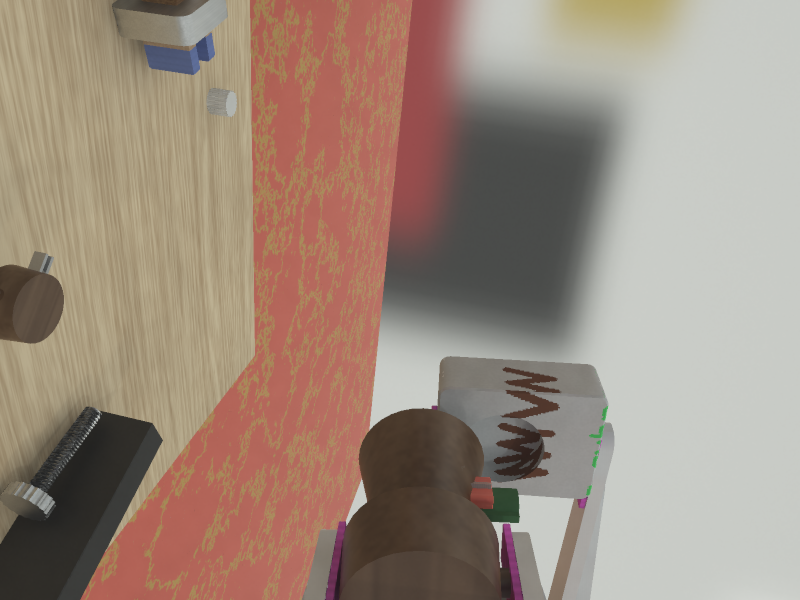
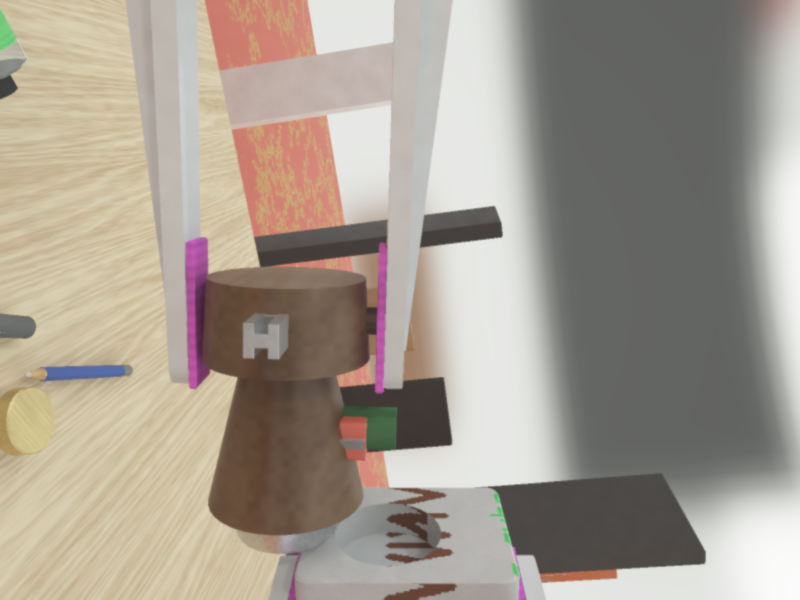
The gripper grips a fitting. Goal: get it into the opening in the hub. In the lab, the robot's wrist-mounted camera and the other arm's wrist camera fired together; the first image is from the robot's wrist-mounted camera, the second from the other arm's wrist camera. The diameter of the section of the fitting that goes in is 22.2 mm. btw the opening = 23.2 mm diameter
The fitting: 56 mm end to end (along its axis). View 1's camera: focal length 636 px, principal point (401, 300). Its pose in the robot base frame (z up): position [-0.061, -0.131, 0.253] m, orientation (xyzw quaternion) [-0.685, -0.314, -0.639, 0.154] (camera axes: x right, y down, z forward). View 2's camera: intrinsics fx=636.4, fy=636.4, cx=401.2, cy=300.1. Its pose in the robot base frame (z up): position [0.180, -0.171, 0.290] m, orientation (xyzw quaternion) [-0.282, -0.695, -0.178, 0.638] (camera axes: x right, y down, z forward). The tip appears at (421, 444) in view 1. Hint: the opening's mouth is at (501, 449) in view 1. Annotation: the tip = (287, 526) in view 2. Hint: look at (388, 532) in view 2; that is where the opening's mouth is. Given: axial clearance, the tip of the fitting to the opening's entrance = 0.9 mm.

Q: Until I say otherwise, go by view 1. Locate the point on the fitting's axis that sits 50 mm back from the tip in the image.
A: (420, 590)

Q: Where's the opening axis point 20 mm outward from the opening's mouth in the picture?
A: (507, 501)

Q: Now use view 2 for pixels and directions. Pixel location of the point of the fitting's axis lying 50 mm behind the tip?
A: (287, 303)

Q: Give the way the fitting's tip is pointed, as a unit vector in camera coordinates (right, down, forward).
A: [-0.03, 0.98, 0.17]

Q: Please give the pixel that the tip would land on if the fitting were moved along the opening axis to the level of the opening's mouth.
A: (287, 530)

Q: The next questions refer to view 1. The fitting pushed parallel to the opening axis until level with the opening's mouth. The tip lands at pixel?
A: (421, 442)

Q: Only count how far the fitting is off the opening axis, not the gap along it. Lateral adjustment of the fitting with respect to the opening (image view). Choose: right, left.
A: Right

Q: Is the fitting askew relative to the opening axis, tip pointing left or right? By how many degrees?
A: left, 2°

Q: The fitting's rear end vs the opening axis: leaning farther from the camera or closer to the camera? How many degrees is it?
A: closer, 3°

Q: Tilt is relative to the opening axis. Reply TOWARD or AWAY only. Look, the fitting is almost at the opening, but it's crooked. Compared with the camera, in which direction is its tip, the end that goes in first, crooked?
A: AWAY

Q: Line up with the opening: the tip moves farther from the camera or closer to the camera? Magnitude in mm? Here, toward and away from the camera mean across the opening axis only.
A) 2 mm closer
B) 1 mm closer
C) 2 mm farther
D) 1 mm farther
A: C
